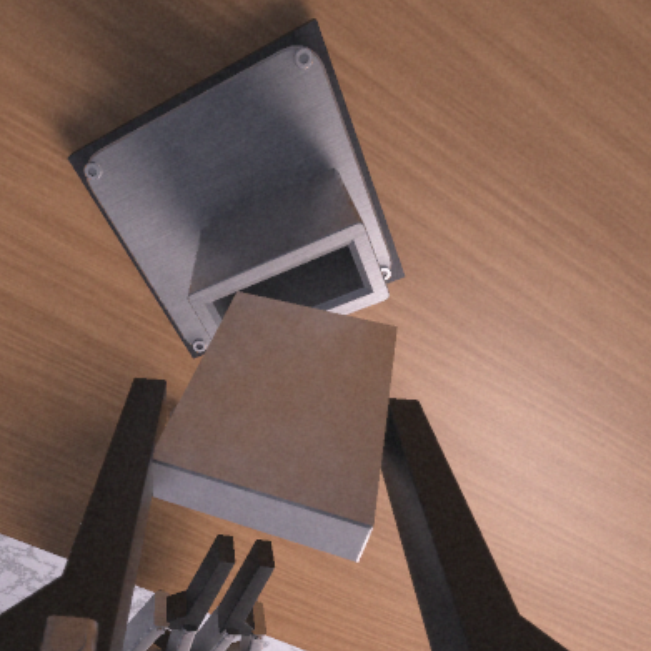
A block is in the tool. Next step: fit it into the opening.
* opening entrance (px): [287, 297]
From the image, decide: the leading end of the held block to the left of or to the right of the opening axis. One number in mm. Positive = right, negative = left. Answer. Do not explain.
5.7
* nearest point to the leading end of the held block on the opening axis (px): [291, 336]
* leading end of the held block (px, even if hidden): [311, 326]
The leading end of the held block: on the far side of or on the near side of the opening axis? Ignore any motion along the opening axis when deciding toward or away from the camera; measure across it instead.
near side
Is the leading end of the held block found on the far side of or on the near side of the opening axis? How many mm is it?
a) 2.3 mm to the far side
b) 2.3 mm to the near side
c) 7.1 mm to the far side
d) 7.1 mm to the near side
b
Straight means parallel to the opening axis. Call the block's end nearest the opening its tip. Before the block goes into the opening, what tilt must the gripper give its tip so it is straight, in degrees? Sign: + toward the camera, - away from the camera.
-3°
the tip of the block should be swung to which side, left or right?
left
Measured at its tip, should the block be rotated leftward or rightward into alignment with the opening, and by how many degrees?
Leftward, 17°
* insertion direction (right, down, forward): [0.06, -0.55, 0.83]
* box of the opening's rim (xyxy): [211, 247, 365, 341]
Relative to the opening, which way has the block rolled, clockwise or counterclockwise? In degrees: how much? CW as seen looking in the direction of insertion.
30° clockwise
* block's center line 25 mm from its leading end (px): [292, 386]
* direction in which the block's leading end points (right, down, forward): [0.32, -0.61, 0.72]
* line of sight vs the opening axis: 29°
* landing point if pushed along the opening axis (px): [304, 288]
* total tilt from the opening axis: 17°
